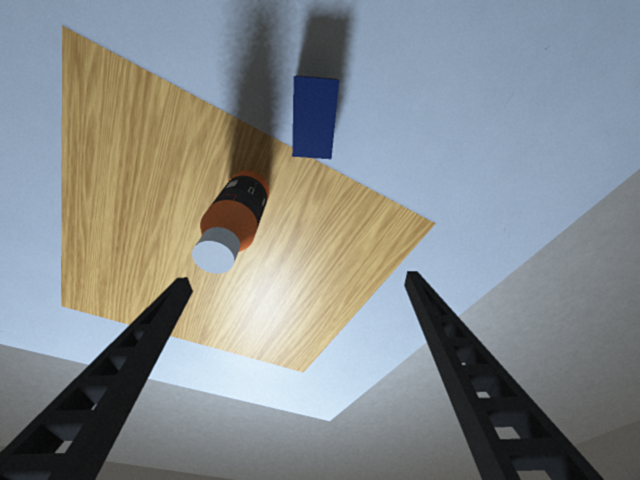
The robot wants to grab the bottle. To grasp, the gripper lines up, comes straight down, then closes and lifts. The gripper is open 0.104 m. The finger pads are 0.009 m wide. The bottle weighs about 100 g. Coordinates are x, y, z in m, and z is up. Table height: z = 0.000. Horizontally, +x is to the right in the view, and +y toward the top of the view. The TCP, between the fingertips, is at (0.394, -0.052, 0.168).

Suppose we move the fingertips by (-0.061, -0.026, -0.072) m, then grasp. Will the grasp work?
Yes.

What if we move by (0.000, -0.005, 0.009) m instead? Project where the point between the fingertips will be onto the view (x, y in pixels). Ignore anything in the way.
(297, 301)

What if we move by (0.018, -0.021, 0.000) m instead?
(334, 310)
